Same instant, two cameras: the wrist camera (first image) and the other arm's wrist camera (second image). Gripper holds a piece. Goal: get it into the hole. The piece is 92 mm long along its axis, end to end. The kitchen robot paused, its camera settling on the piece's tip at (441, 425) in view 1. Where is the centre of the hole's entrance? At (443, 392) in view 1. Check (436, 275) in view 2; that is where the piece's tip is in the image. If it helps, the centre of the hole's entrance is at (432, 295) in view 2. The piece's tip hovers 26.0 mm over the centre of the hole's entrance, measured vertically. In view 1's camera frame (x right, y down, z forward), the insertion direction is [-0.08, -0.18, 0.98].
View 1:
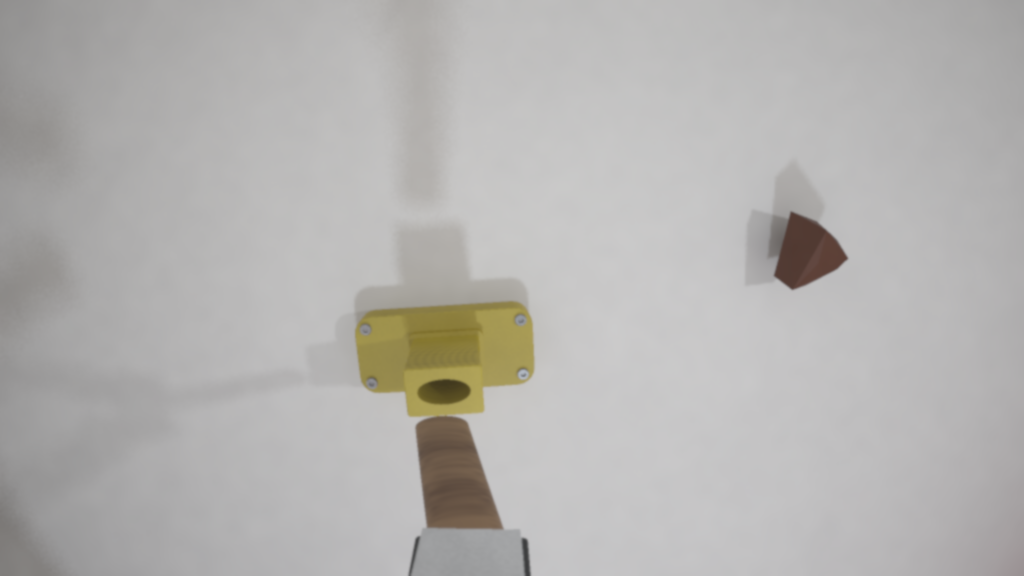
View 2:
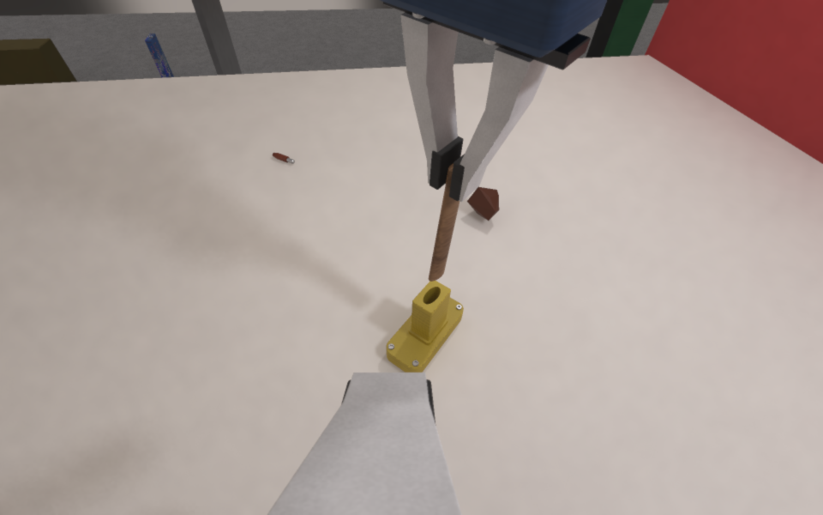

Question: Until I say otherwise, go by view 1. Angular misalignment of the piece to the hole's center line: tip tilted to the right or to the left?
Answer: Left
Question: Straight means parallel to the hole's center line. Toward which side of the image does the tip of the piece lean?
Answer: Left
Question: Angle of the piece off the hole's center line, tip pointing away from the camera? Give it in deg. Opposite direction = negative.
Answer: 1
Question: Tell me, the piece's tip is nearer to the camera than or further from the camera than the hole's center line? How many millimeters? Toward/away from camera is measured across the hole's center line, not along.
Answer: 1.7 mm further
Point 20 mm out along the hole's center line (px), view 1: (441, 413)
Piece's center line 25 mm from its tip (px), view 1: (449, 460)
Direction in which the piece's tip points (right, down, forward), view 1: [-0.20, -0.17, 0.96]
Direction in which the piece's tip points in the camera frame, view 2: [-0.11, 0.73, 0.67]
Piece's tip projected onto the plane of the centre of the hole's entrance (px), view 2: (433, 296)
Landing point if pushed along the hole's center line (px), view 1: (444, 396)
